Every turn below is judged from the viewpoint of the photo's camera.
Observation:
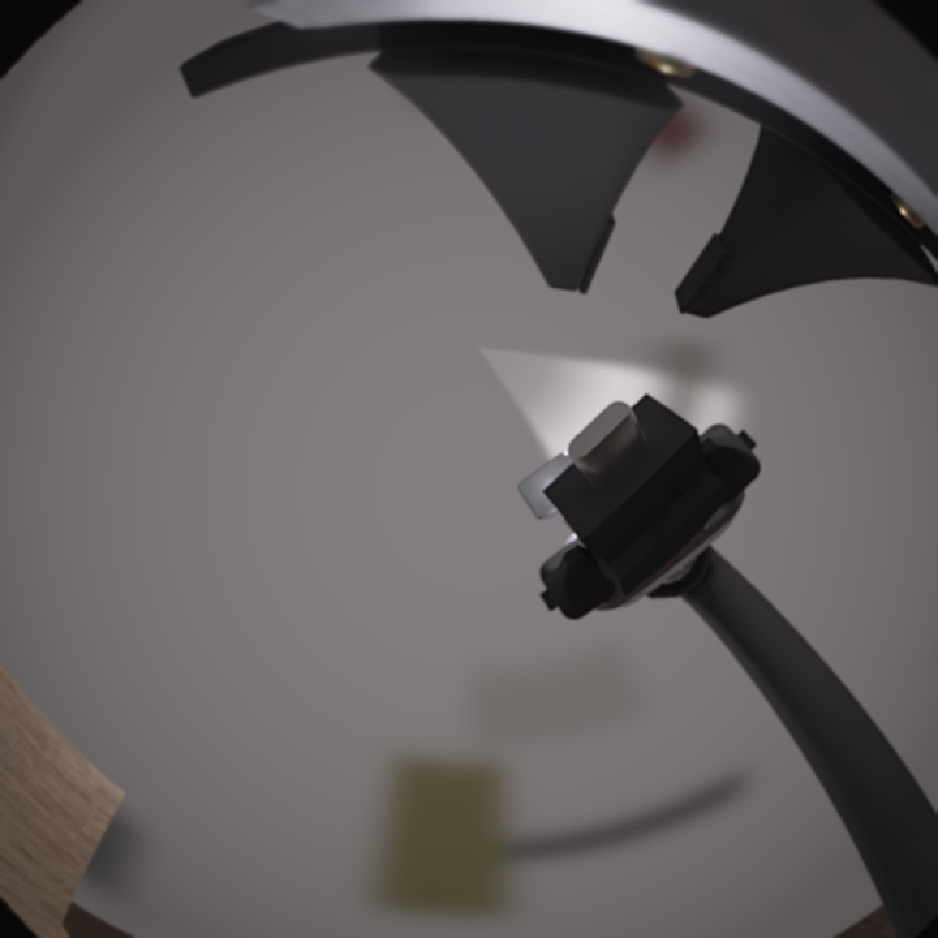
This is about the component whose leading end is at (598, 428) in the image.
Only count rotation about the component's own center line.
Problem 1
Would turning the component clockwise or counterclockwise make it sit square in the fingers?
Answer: clockwise
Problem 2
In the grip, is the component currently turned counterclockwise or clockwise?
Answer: counterclockwise
